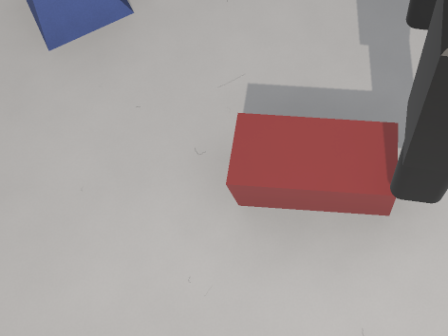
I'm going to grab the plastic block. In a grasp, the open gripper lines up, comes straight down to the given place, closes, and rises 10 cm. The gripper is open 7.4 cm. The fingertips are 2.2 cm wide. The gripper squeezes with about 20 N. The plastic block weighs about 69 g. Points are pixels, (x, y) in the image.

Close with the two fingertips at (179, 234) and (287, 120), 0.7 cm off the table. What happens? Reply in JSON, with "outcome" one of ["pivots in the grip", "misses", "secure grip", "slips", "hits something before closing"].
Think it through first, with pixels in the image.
Way in: clear.
The fingers overlap it by 2.5 cm from their tips.
They meet a corner or a slope.
That's too steep for friction to hold.
Answer: {"outcome": "slips"}
